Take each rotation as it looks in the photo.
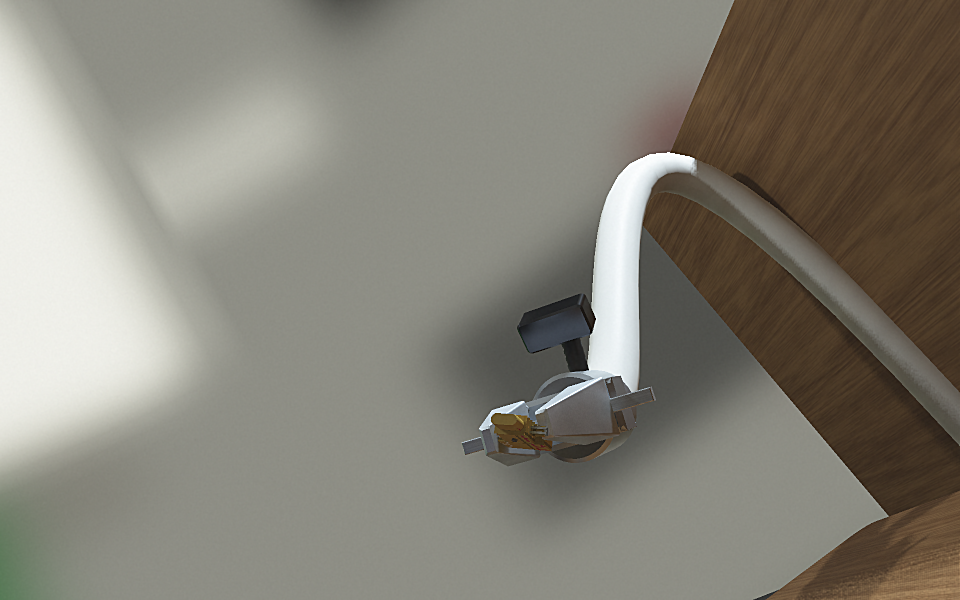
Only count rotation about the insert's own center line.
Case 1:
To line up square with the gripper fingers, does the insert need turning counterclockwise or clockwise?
Counterclockwise
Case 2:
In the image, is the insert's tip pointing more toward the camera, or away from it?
Toward
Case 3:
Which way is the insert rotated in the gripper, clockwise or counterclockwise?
Clockwise
